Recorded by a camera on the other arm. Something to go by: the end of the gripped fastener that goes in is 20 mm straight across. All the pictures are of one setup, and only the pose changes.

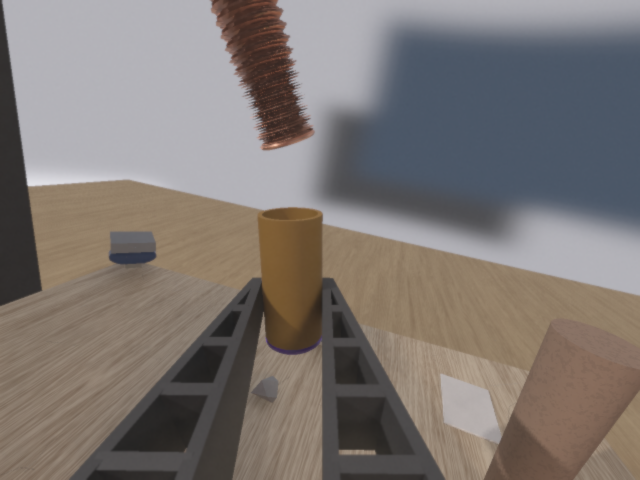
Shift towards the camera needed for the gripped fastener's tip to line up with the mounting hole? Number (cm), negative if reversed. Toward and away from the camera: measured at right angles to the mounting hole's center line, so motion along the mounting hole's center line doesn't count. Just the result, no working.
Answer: 0.18
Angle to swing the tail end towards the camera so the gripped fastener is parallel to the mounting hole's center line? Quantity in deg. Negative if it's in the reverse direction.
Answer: -8
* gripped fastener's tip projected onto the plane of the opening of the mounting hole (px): [290, 212]

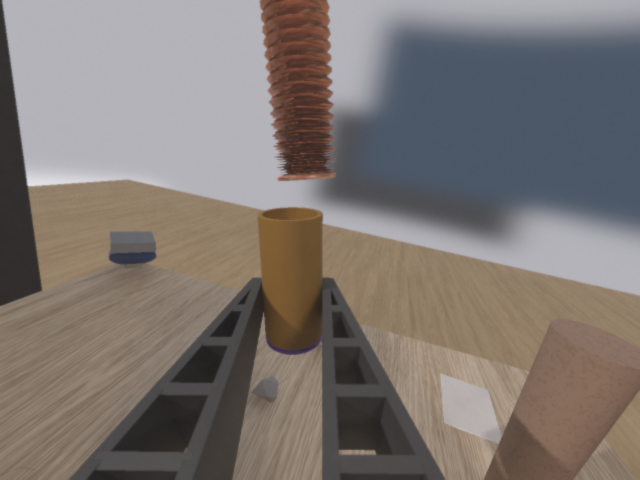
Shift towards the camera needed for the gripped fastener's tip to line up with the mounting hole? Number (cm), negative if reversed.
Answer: -0.75
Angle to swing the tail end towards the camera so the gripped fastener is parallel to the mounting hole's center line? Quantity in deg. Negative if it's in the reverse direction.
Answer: 5
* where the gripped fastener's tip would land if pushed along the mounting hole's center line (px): [307, 217]

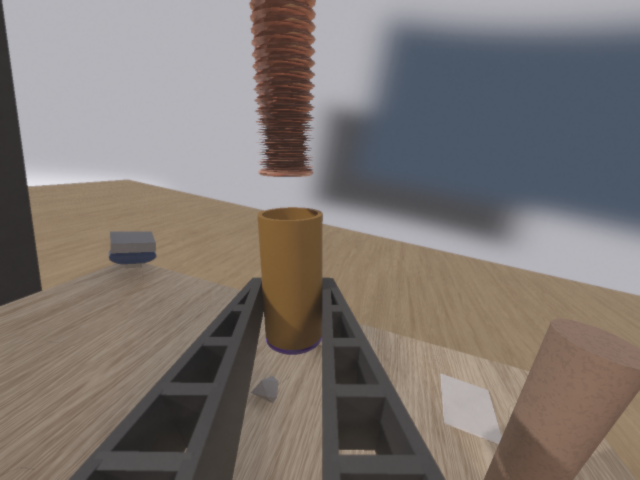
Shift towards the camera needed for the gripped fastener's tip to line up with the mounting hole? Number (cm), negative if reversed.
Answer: 0.19
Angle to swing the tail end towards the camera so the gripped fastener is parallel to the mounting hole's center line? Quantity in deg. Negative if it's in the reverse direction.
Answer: 0
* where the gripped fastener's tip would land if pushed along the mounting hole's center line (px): [287, 212]

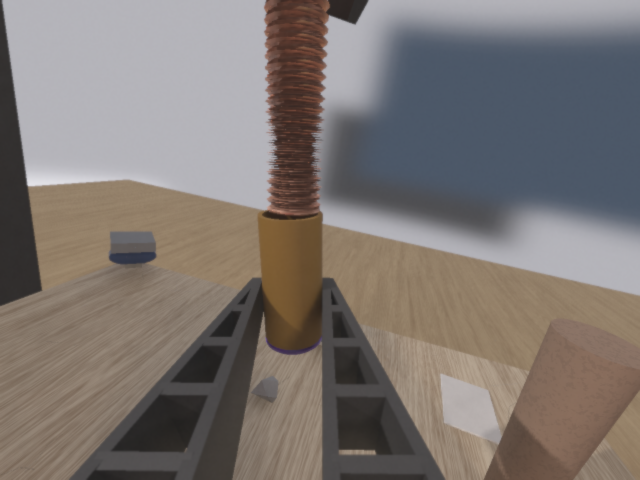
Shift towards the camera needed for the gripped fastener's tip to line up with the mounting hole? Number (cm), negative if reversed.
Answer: 0.20
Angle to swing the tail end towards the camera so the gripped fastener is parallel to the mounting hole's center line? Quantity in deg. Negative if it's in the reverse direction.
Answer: 1
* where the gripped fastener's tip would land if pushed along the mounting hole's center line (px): [293, 212]

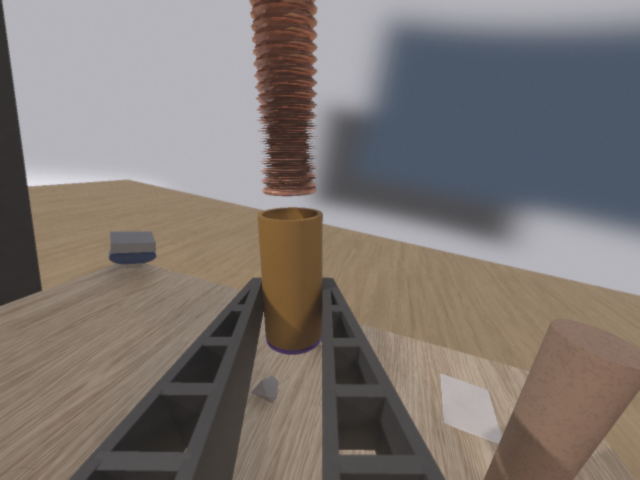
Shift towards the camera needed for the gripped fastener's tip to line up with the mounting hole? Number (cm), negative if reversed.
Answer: 0.00
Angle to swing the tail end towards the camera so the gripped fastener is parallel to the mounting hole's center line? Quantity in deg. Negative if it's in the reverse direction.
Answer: 0
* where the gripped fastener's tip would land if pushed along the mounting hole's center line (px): [290, 213]

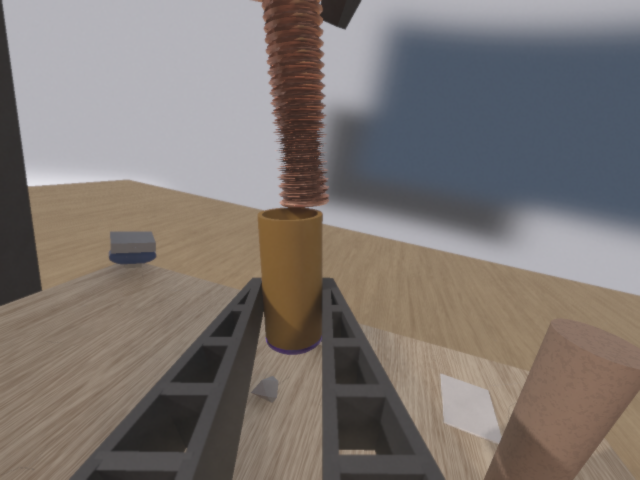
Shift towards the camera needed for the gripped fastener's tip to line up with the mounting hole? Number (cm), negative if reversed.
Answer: 1.00
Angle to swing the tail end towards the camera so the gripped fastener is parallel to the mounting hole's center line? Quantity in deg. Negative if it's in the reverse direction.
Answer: 1
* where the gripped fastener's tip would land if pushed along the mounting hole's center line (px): [304, 207]

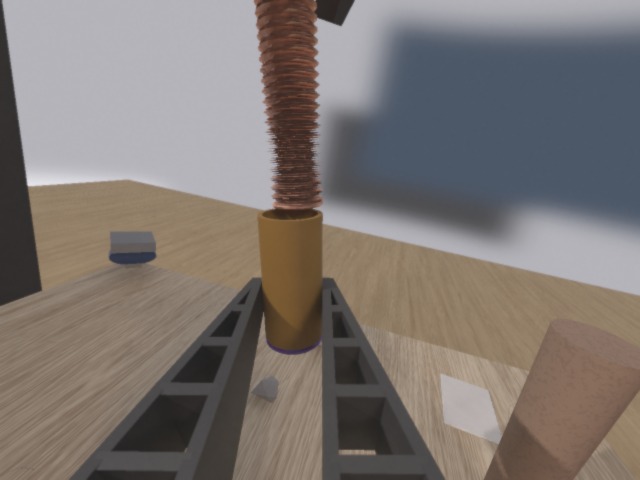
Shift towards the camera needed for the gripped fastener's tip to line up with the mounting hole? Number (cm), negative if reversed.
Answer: 0.62
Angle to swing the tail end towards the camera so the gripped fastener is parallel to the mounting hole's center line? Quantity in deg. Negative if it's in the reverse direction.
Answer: 2
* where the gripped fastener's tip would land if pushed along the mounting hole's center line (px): [297, 209]

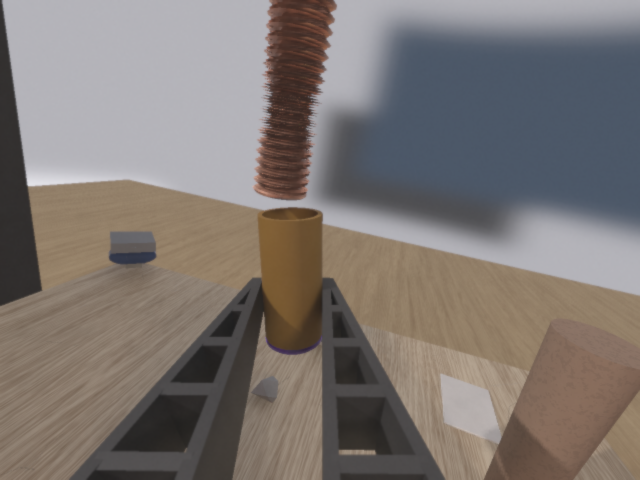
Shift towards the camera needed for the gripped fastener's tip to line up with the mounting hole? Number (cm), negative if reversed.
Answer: 0.29
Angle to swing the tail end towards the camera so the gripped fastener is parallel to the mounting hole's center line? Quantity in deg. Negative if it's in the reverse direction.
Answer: -6
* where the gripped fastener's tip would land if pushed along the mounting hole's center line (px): [280, 212]
